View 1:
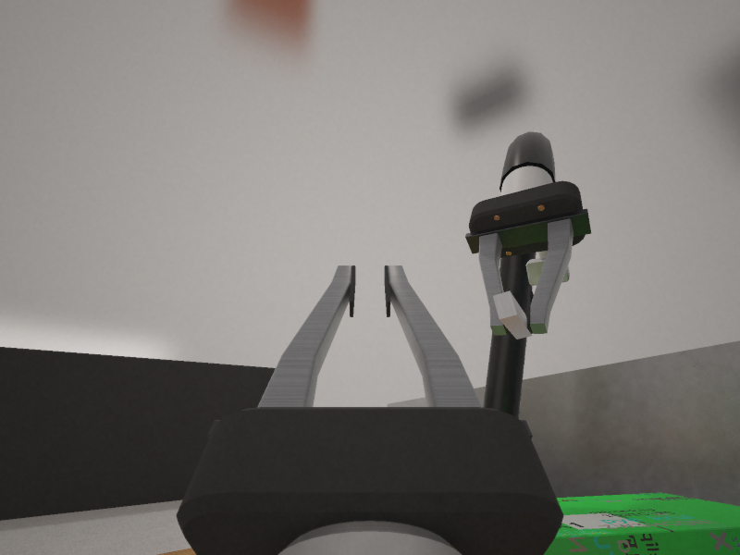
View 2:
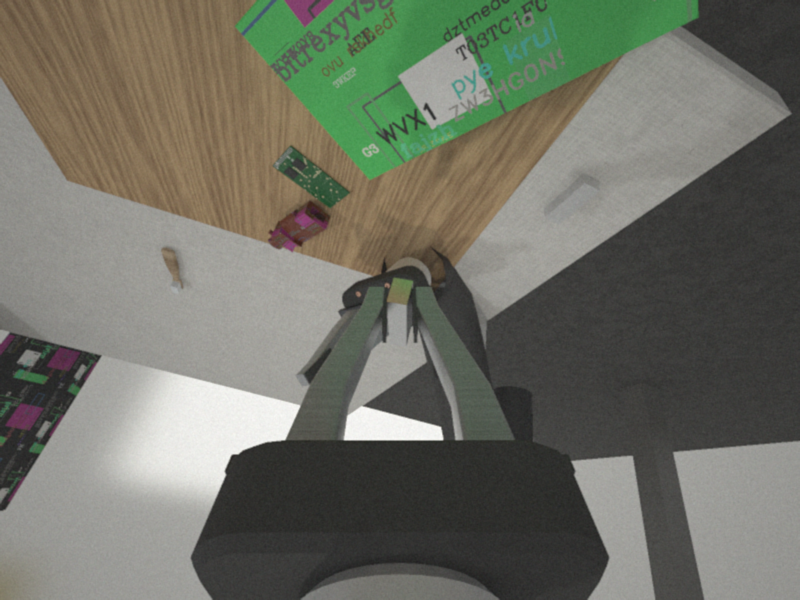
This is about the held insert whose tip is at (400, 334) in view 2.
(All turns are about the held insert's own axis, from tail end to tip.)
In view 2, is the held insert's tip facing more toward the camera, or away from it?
away
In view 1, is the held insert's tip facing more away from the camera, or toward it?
toward
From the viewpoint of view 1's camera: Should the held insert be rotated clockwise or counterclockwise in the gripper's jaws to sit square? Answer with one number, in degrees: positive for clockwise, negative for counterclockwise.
13
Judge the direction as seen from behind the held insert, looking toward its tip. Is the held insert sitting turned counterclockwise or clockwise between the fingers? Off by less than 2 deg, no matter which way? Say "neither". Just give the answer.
clockwise
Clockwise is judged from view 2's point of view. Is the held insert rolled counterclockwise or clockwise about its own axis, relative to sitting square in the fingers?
clockwise
